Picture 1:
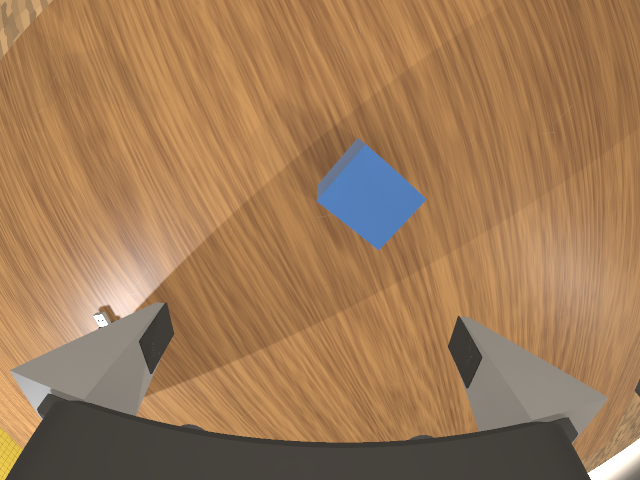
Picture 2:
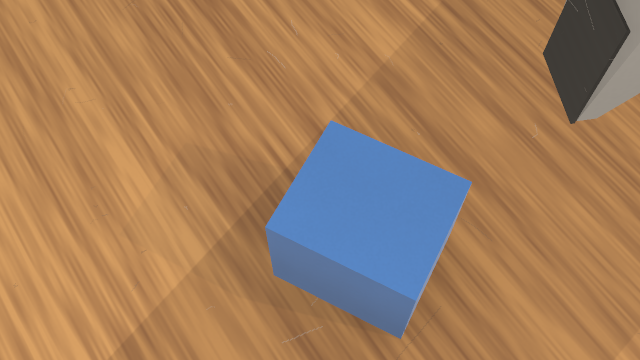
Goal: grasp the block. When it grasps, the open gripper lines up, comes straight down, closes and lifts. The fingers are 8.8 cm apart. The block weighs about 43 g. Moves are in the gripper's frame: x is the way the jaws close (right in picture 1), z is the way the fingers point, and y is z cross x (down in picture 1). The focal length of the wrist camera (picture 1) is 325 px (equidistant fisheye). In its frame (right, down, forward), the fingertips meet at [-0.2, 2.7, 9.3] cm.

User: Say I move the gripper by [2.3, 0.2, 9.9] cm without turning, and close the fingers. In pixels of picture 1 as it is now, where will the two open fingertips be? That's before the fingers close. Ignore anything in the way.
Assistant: [279, 221] and [429, 229]

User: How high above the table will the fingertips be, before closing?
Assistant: 0.7 cm

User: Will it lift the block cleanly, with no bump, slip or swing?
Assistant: No

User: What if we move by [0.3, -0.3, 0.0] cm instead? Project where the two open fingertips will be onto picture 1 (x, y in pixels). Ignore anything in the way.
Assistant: [177, 312] and [463, 324]

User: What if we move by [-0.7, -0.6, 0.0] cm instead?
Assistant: [147, 299] and [436, 315]

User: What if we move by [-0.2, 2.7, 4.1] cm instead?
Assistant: [211, 313] and [404, 323]

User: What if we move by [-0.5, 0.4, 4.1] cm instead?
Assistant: [197, 267] and [406, 278]

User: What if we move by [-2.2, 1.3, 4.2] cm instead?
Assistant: [168, 282] and [365, 295]

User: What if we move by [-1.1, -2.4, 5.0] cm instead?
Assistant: [188, 198] and [399, 207]

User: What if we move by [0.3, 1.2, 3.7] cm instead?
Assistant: [216, 291] and [424, 300]

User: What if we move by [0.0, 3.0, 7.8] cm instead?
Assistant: [234, 279] and [392, 287]
